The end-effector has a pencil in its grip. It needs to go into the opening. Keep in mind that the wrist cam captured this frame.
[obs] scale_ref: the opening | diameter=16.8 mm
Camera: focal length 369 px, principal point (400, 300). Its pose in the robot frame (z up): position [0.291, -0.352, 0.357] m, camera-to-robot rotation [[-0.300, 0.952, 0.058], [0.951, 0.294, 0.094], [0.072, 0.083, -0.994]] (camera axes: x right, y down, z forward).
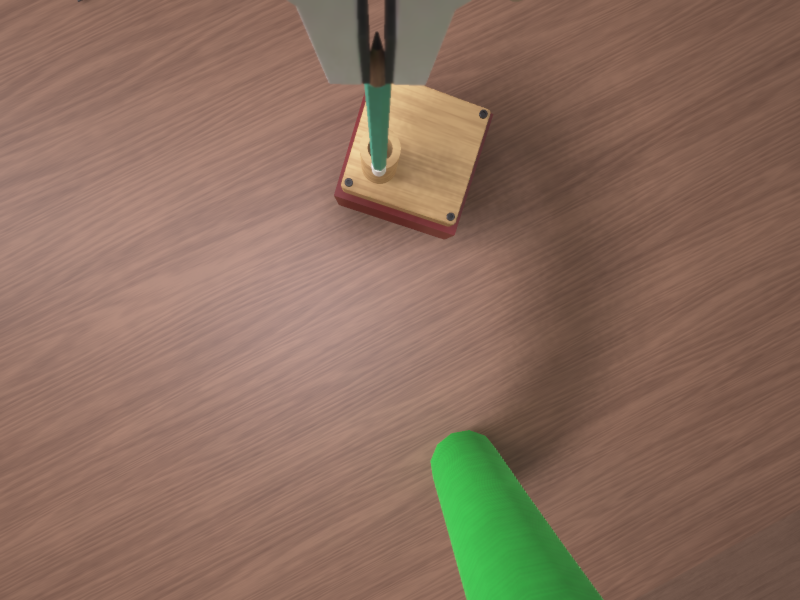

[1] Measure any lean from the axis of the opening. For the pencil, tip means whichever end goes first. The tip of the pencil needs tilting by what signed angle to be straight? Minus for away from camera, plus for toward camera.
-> +2°
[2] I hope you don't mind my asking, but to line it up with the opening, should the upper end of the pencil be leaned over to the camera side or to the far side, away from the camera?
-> Far side
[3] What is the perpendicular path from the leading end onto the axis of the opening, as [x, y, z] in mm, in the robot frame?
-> [-15.9, -3.9, 0.0]
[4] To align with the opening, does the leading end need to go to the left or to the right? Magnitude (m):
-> 0.0000 m
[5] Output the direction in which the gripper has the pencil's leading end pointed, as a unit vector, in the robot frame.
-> [-0.04, 0.01, -1.00]
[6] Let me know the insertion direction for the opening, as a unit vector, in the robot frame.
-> [0.00, 0.00, -1.00]
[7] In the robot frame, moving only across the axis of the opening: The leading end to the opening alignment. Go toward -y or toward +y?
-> -y
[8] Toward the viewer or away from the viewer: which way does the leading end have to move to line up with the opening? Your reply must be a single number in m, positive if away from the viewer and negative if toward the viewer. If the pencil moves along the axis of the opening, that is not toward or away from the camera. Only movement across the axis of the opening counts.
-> +0.0164
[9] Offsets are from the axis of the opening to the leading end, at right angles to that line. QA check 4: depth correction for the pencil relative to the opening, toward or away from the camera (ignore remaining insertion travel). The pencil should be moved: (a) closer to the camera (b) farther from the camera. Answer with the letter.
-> b
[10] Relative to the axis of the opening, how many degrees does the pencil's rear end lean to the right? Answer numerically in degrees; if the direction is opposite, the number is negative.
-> -1
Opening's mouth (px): (380, 148)
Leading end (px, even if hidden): (378, 169)
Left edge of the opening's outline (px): (367, 147)
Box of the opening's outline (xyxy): [367, 135, 392, 161]
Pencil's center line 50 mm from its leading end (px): (378, 146)
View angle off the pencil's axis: 13 deg
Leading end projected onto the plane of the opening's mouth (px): (378, 173)
